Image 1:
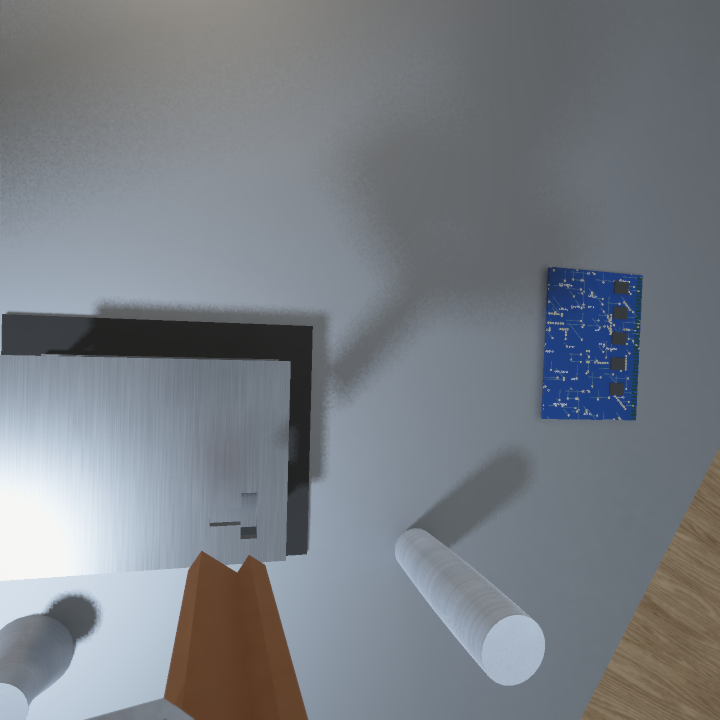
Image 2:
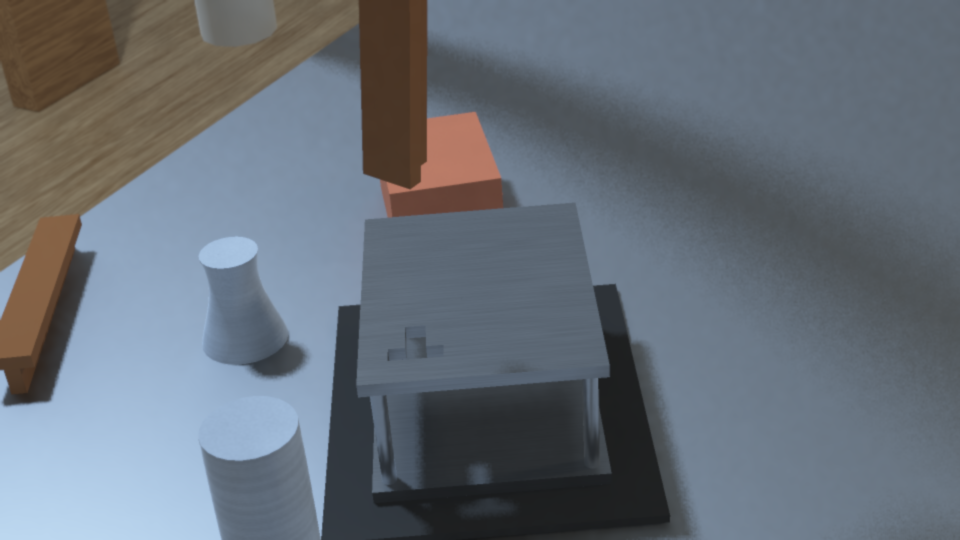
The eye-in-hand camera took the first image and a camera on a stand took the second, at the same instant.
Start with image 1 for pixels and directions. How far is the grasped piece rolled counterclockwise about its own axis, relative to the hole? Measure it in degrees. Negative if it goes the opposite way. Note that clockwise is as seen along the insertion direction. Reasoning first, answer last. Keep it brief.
Across its tip, its midline runs from (194,560) to (247,592)
Matched to the hole, that would run from (188,579) to (253,574)
So it's rolled about 34° clockwise
Final answer: -34
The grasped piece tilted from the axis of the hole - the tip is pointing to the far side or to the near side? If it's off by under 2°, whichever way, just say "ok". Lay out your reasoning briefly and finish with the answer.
Tip at (221,576)
50 mm back along its center line: (221,665)
If it were straight, that would be at (222,691)
The difference has a component of 25.7 px to the near side
At about 5.59 px/mm, that's 25.7 / 5.59 = 4.6 mm
Its back end leans asin(4.6 / 50) = 5° that way, so its tip points to the far side
Final answer: far side
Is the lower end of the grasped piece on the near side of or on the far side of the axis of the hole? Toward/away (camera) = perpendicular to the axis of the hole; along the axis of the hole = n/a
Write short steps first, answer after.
Image 1: tip at (221,576), hole at (233,516)
Image 2: tip at (402,170), hole at (415,342)
Let g be the gap along the axis, d the offset away from image 1's camera, and s the offset to the right in image 1
s ≈ -4.6 mm
In image 1 it looks 14.8 mm out along the axis: 0.29 g + 0.96 d + 0.04 s = 14.8
In image 2 it looks 50.2 mm out along the axis: 0.81 g - 0.59 s = 50.2
Solving: g = 58.6 mm, d = -2.1 mm
Final answer: near side
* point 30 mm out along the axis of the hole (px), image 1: (236,544)
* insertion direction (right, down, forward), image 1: [-0.25, -0.02, 0.97]
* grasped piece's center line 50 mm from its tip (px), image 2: (401,8)
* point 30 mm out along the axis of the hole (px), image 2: (406,261)
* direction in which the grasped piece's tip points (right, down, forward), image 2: [-0.02, 0.84, 0.54]
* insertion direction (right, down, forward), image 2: [0.07, 0.84, 0.54]
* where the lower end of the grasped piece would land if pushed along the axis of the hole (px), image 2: (420,332)
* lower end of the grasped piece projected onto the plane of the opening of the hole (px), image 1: (220,512)
